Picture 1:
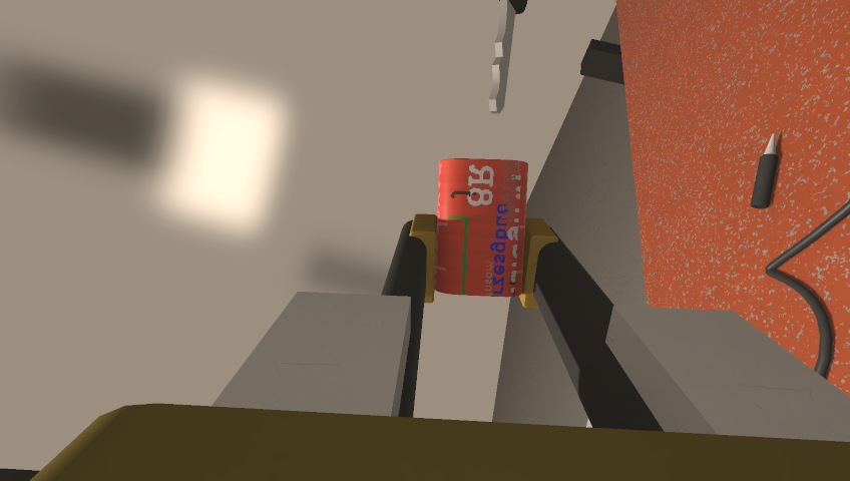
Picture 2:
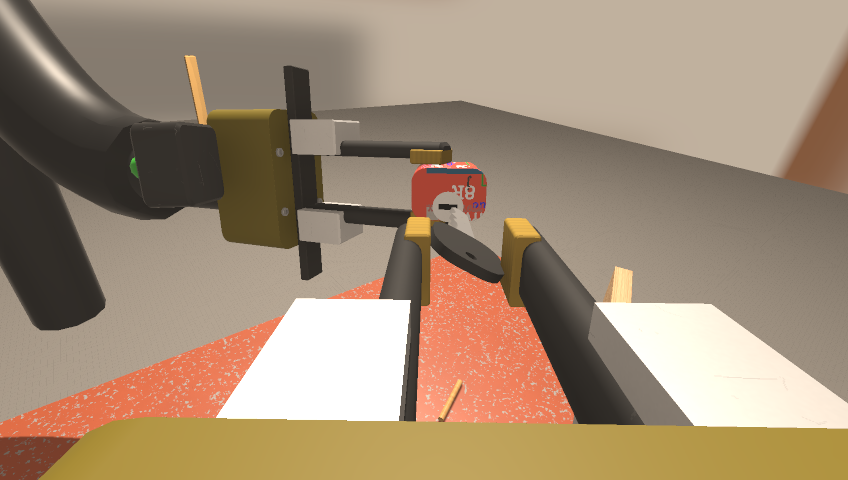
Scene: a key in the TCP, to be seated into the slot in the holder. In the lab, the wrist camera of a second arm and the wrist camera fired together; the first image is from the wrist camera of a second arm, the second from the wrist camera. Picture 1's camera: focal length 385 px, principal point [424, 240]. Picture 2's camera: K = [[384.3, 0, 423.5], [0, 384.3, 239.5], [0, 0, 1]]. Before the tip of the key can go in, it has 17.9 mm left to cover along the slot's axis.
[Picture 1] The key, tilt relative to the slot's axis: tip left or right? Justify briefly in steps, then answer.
Tip at [494, 112]
30 mm back along its center line: [506, 16]
If it were straight, that would be at [499, 15]
The difference has a component of 7.0 px right
At about 3.23 px/mm, that's 7.0 / 3.23 = 2.2 mm
Its rear end leans asin(2.2 / 30) = 4° that way, so its tip points left
Answer: left

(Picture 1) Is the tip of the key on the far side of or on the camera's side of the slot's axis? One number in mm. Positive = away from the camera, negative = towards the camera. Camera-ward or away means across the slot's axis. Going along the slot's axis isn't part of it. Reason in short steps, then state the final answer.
Tip at [494, 112], slot at [498, 168]
Gap along the axis ≈ 17.9 mm
Pushed straight in, it lands at [492, 169]
Its miss has a component of 1.2 px away from the camera
Scale that way ≈ 0.4 px/mm
Offset = 1.2 / 0.4 = 3.0 mm
Answer: 3.0

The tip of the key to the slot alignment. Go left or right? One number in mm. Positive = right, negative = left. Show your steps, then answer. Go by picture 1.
Tip at [494, 112], slot at [498, 168]
Gap along the axis ≈ 17.9 mm
Pushed straight in, it lands at [492, 169]
Its miss has a component of 6.4 px left
Scale that way ≈ 3.19 px/mm
Offset = 6.4 / 3.19 = 2.0 mm
Answer: 2.0

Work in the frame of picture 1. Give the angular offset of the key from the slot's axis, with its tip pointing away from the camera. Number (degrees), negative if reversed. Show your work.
Tip at [494, 112]
30 mm back along its center line: [506, 16]
If it were straight, that would be at [499, 15]
The difference has a component of 1.4 px away from the camera
At about 1.64 px/mm, that's 1.4 / 1.64 = 0.9 mm
Its rear end leans asin(0.9 / 30) = 2° that way, so its tip points towards the camera
Answer: -2

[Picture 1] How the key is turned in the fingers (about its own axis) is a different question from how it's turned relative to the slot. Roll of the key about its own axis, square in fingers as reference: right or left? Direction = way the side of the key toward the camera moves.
left

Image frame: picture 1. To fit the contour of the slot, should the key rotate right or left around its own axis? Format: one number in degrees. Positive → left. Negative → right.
-29
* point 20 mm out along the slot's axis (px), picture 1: [501, 103]
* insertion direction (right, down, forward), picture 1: [-0.04, 1.00, 0.06]
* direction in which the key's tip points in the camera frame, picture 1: [-0.11, 0.99, 0.05]
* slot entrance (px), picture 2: [447, 207]
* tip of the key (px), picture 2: [456, 211]
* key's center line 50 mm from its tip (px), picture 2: [467, 254]
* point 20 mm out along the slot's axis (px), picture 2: [449, 215]
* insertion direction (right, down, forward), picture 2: [0.03, -0.27, 0.96]
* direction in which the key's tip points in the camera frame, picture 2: [0.02, -0.34, 0.94]
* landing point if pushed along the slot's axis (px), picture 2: [454, 203]

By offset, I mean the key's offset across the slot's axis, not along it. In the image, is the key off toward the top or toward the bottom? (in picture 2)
Top

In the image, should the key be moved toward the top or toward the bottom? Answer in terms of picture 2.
Bottom

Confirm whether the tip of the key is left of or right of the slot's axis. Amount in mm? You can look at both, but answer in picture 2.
right, 3.3 mm

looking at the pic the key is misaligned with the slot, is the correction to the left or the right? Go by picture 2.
to the left
